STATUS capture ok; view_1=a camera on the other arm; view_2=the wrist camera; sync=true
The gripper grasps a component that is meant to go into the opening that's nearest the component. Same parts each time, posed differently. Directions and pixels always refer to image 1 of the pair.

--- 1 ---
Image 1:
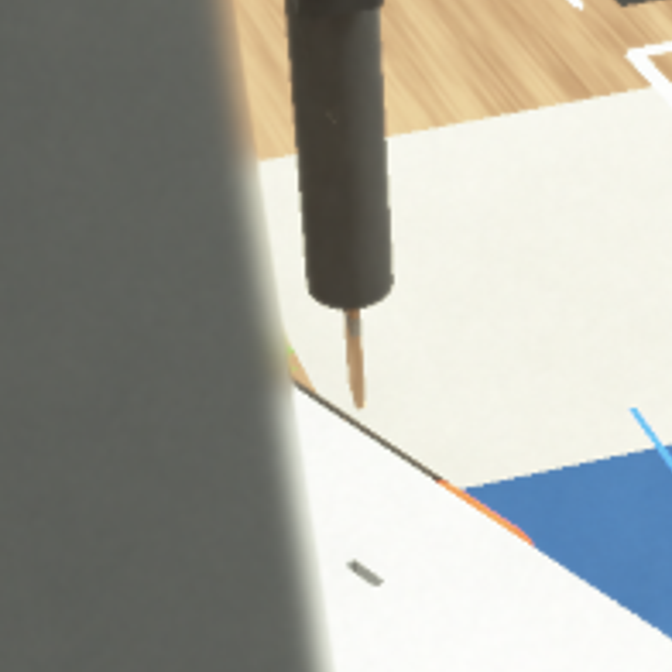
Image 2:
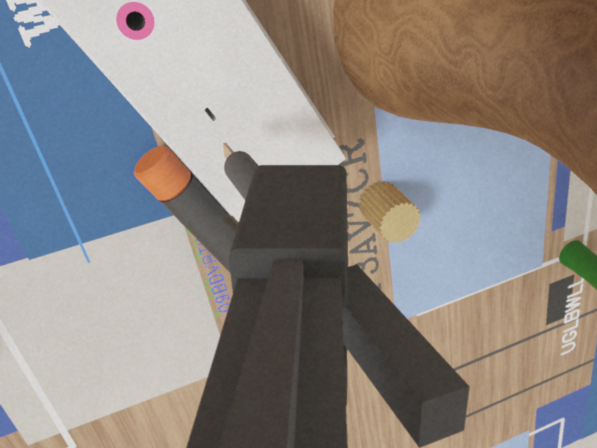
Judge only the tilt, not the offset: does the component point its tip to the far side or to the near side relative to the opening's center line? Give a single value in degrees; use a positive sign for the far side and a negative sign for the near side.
3

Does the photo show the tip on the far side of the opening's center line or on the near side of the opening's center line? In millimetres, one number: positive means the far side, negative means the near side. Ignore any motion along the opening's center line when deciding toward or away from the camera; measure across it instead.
3.4

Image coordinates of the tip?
(357, 395)

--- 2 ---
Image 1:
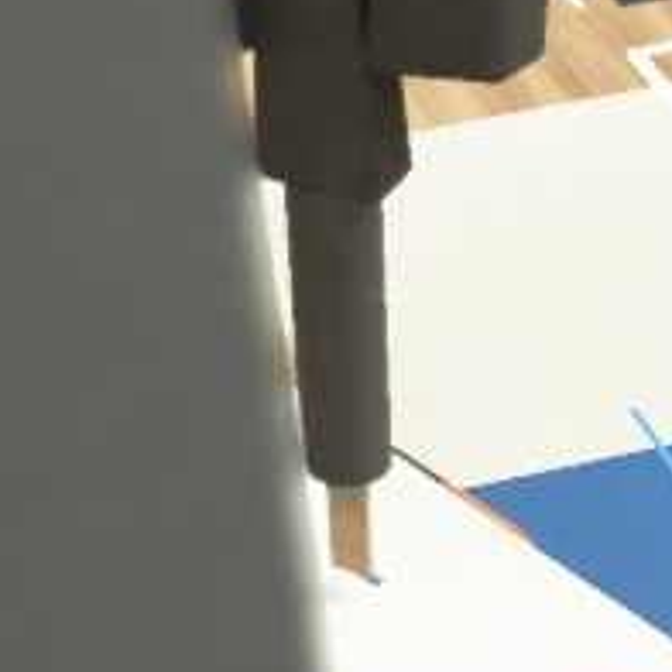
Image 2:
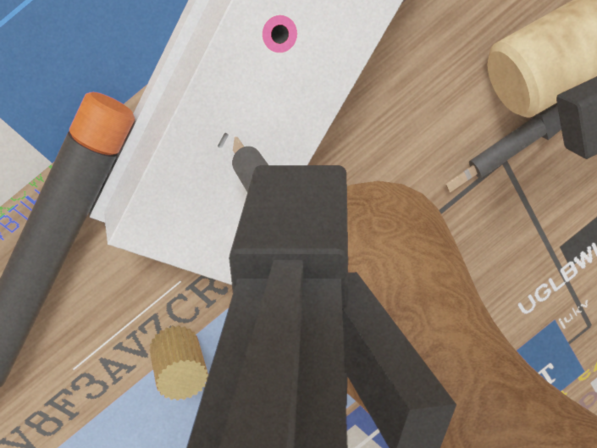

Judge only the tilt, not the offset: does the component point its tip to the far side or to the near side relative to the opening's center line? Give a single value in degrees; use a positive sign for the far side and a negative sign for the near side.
0

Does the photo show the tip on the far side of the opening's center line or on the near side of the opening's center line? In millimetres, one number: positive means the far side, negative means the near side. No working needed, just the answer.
-2.3

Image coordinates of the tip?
(352, 569)

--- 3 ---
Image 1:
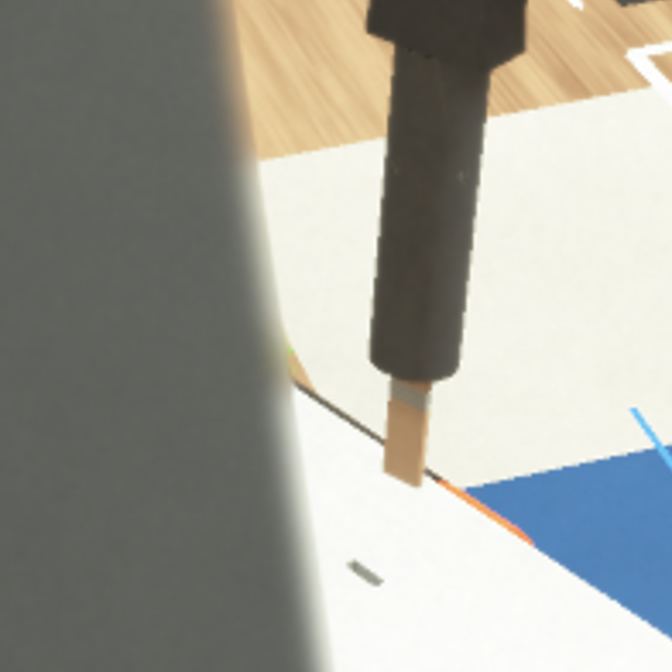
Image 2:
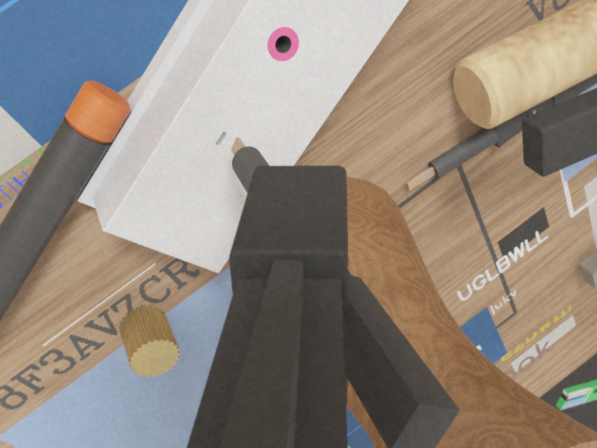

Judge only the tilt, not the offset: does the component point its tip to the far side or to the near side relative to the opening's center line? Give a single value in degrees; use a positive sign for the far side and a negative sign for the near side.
-4

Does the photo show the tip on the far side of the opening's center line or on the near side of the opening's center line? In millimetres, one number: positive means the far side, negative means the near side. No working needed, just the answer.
-1.0

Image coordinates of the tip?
(402, 478)

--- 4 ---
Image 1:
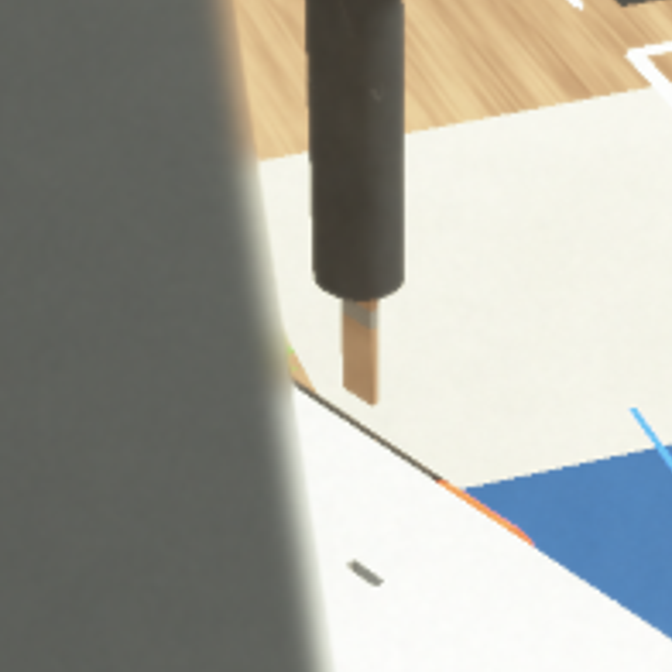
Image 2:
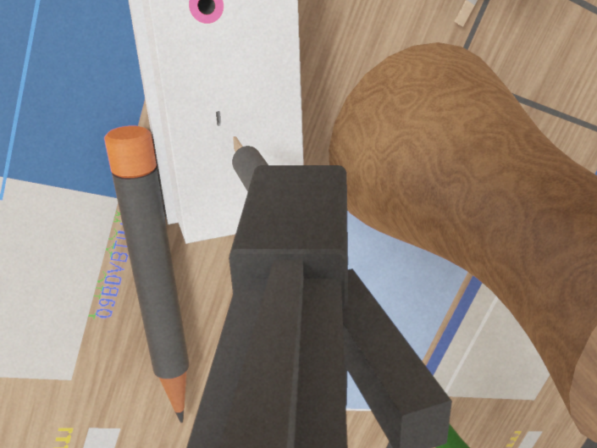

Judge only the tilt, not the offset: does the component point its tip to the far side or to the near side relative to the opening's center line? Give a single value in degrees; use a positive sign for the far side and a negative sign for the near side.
0

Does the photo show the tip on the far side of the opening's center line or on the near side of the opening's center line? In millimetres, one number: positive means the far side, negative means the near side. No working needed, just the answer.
0.0

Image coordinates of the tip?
(361, 395)
